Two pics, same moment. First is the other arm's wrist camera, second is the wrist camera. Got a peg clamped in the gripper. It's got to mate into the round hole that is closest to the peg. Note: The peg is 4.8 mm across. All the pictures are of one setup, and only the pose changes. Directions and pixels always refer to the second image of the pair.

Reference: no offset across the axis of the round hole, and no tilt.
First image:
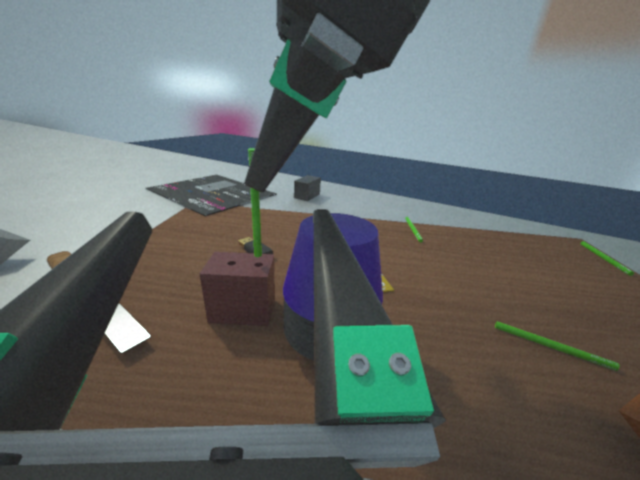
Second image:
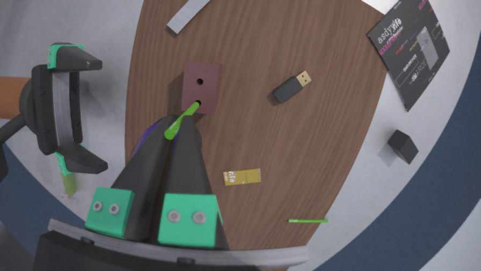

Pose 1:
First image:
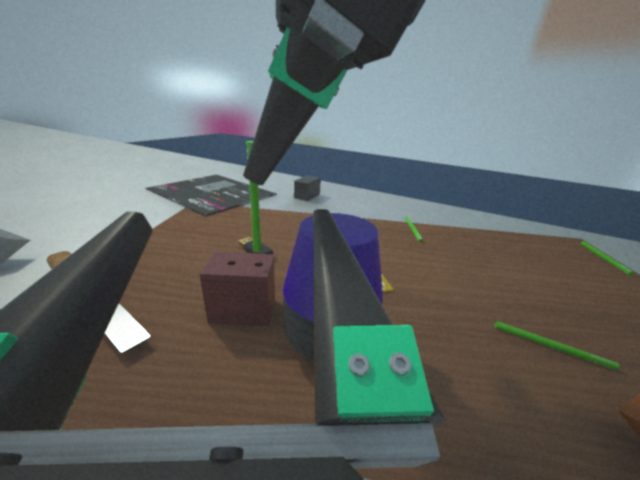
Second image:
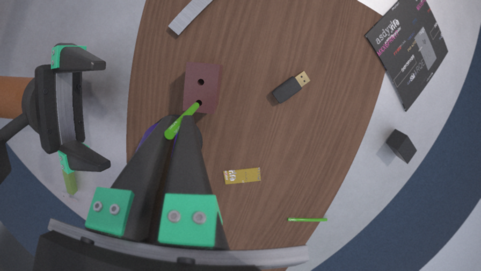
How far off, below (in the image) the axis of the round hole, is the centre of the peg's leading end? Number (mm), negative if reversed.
-0.2

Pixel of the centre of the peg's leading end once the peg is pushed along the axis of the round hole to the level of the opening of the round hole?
(198, 102)
